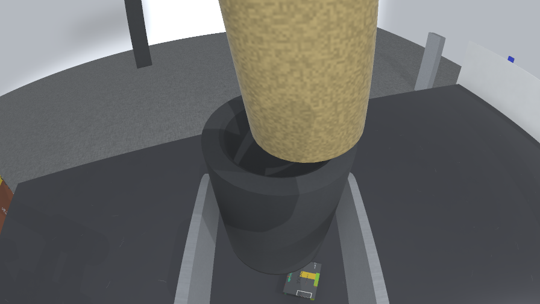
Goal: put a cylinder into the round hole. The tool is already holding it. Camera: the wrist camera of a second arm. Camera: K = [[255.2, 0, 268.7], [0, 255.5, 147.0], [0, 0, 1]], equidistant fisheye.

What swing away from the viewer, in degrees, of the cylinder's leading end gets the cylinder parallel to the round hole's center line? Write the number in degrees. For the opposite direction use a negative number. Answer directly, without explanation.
-4.1
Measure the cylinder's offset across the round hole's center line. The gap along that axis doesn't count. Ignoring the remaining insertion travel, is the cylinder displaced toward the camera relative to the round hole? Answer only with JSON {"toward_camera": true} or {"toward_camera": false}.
{"toward_camera": true}
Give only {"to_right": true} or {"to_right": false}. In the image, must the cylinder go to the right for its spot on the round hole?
{"to_right": false}
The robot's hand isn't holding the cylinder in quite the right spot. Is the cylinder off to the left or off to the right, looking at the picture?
It's off to the right.
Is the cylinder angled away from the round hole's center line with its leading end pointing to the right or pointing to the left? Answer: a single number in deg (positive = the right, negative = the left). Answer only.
+6.9
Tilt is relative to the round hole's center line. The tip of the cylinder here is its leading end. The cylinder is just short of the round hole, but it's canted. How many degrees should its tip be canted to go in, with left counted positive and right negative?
+6.9°
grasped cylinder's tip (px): (307, 117)
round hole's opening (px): (279, 130)
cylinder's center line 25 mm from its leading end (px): (301, 32)
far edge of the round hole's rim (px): (283, 98)
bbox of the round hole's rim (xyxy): [222, 98, 335, 173]
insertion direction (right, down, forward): [0.01, 0.71, 0.70]
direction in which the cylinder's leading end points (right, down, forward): [0.13, 0.66, 0.74]
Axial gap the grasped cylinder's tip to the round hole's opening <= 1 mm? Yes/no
no
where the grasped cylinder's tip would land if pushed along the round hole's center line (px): (304, 136)
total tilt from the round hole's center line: 8.0°
